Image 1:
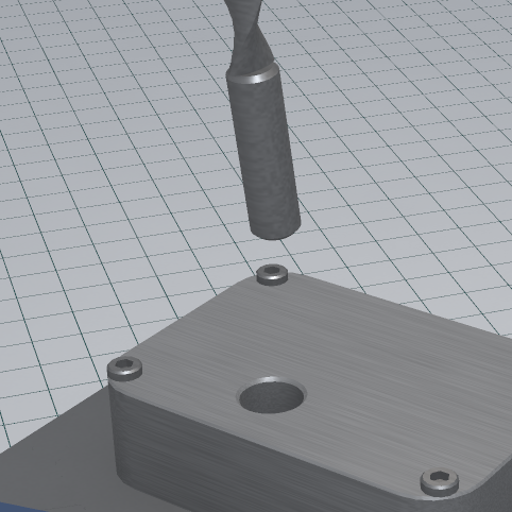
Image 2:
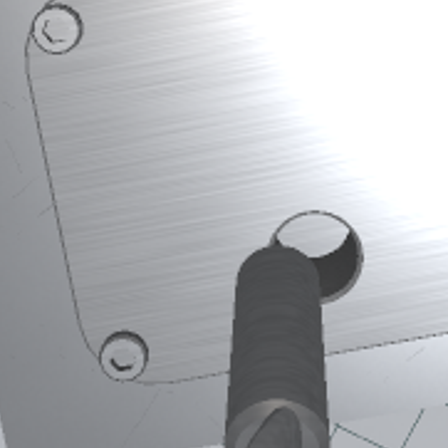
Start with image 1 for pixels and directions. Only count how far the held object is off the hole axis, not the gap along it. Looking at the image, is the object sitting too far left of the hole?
No

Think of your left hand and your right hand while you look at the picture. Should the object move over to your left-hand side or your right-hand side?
It should move over to the left-hand side.

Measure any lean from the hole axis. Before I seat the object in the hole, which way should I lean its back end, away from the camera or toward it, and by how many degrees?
Away from the camera, by 4.8 degrees.

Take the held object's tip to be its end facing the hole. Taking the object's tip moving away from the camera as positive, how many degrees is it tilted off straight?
4.8°

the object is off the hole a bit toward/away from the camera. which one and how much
away, 8.5 mm

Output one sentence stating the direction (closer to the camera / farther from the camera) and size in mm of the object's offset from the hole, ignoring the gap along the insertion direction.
The object is 8.5 mm farther from the camera.

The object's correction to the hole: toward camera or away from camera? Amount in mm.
Toward camera, 8.5 mm.

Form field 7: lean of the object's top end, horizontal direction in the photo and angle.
Left, 5.3°
